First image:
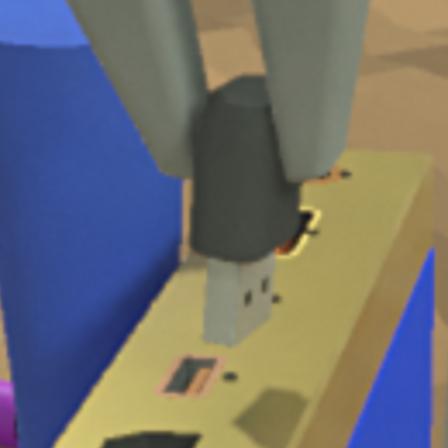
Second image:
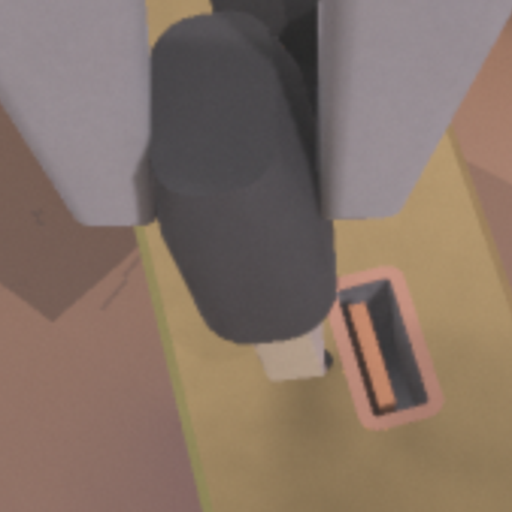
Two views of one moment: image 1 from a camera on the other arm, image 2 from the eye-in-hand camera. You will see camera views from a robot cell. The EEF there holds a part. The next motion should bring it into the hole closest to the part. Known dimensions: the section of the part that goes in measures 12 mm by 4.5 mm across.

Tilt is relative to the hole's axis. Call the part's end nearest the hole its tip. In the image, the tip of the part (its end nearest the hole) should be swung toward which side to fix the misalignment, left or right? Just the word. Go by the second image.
left
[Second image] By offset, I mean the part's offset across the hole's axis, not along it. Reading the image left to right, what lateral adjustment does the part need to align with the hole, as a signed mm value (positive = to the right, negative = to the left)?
+7 mm
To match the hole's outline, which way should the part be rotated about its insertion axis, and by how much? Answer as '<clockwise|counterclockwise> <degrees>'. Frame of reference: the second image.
counterclockwise 12
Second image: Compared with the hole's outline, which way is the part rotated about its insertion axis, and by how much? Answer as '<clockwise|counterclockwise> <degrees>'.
clockwise 12
